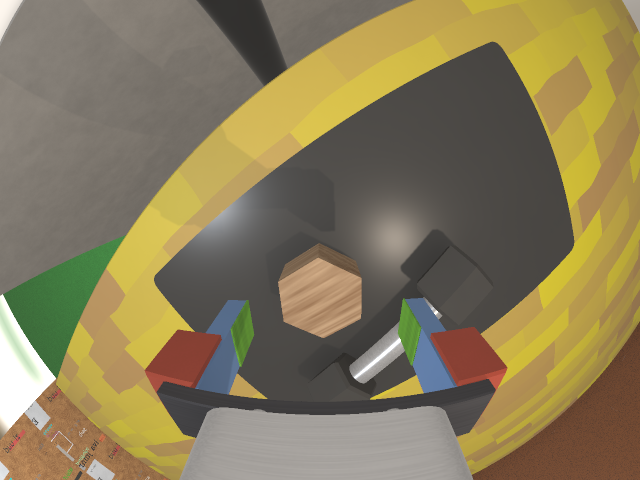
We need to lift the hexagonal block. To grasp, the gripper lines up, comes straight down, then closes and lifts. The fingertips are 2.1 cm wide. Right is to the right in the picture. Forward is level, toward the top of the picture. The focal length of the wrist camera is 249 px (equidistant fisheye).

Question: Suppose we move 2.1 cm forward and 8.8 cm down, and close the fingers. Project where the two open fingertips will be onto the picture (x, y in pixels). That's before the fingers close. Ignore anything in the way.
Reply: (278, 232) and (371, 231)

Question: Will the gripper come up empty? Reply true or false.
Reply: true

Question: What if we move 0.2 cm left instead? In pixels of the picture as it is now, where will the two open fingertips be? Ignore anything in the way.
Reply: (248, 317) and (397, 316)

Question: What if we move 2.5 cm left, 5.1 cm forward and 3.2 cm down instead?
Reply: (217, 205) and (347, 202)
